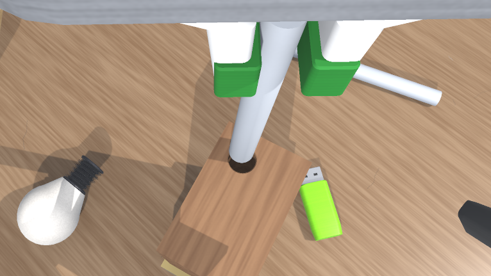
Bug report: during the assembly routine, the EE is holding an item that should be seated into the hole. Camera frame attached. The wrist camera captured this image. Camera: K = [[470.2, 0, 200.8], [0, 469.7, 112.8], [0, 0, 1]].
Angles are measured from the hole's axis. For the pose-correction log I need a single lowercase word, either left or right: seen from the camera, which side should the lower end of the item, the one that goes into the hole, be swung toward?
right
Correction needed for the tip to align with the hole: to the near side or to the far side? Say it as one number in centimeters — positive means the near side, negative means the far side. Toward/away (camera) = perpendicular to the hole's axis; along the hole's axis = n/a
+0.26
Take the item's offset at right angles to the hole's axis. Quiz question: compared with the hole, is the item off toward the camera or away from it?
Away from it
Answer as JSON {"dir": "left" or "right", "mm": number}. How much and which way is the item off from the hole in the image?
{"dir": "left", "mm": 1.0}
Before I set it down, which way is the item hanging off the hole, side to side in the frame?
Left
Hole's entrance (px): (242,159)
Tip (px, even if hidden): (241,151)
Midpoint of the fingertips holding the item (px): (275,50)
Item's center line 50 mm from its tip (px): (256,103)
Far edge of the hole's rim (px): (244,146)
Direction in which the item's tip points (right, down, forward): [-0.01, 0.37, 0.93]
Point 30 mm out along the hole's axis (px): (247,134)
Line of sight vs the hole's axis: 17 deg
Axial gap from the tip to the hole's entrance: 0.18 cm
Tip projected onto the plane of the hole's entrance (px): (240,152)
